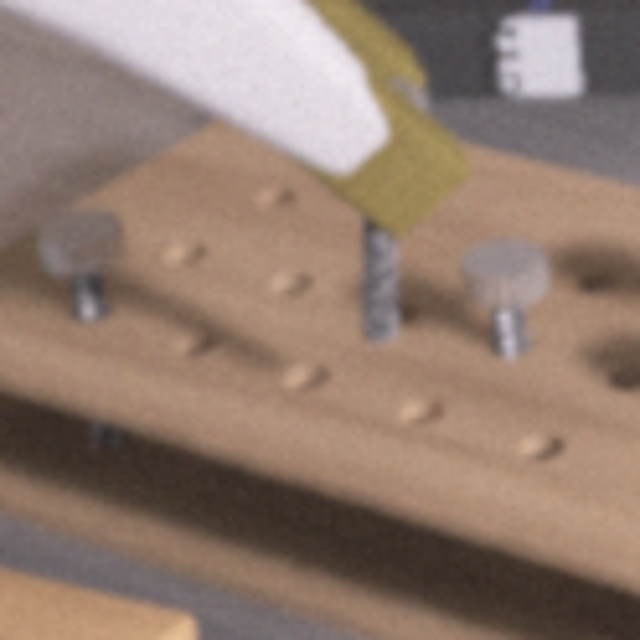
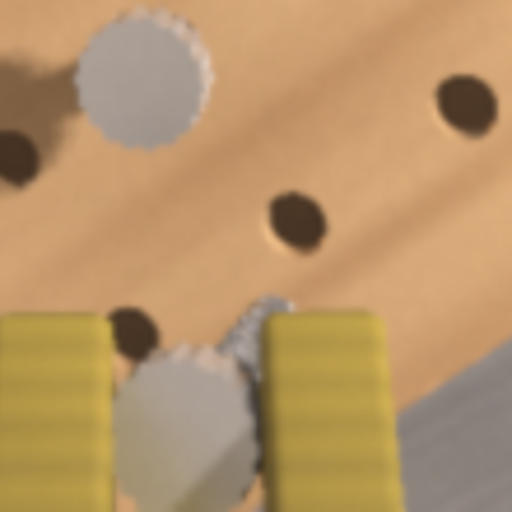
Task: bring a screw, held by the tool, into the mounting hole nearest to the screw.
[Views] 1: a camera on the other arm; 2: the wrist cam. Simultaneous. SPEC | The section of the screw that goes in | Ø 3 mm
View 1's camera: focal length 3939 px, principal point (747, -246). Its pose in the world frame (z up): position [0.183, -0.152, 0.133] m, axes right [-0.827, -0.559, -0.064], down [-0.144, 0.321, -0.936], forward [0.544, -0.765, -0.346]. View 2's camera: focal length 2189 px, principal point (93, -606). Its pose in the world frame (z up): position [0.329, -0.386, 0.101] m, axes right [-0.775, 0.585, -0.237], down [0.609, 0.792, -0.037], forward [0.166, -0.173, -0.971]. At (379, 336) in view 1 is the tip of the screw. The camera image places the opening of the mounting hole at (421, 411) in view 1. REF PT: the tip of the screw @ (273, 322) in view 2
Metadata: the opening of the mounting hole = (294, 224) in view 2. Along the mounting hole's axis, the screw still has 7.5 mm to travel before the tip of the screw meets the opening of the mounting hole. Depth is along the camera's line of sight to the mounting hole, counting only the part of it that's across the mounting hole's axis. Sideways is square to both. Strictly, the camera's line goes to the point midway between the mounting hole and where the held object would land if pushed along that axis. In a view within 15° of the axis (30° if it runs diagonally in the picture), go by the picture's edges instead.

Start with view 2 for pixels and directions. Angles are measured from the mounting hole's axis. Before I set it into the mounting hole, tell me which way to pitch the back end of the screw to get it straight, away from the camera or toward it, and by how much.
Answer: Away from the camera by 5°
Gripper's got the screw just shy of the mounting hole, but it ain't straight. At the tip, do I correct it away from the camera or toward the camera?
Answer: Toward
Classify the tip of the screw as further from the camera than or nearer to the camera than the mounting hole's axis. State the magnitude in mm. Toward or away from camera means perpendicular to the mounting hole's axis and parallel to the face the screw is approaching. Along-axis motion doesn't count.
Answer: Further, 2.5 mm
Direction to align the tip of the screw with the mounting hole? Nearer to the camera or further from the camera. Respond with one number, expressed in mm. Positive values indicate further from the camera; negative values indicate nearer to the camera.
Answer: -2.5
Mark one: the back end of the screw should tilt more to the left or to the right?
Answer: right
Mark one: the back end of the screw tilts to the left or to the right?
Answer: left
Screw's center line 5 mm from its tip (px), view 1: (379, 278)
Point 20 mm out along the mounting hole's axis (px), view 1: (398, 189)
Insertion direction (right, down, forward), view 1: [0.06, 0.94, 0.35]
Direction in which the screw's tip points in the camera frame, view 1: [-0.02, 0.96, 0.27]
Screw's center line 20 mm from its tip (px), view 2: (183, 438)
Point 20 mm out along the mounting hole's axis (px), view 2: (233, 362)
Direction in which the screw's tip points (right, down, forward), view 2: [0.28, 0.14, 0.95]
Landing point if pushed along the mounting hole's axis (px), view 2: (294, 273)
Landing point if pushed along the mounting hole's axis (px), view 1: (388, 418)
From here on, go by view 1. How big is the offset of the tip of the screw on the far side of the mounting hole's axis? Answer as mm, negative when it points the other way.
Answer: -0.5
